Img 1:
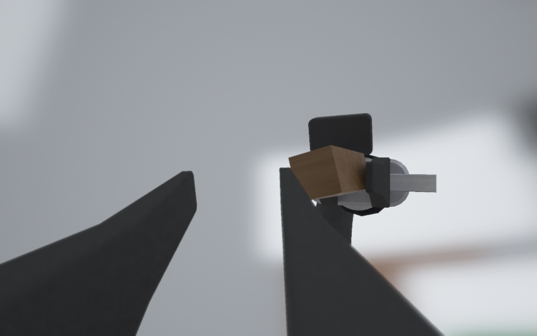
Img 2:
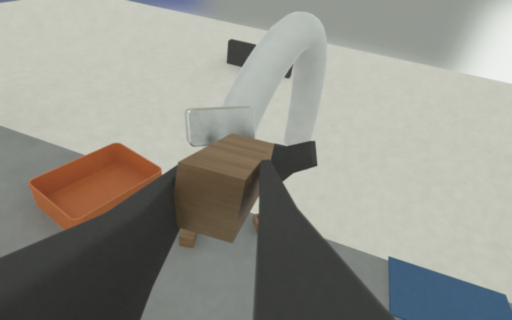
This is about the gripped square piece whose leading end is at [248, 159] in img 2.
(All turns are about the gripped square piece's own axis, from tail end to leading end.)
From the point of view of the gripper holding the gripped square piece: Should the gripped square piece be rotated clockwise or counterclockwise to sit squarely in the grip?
counterclockwise

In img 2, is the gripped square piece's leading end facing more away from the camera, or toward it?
away
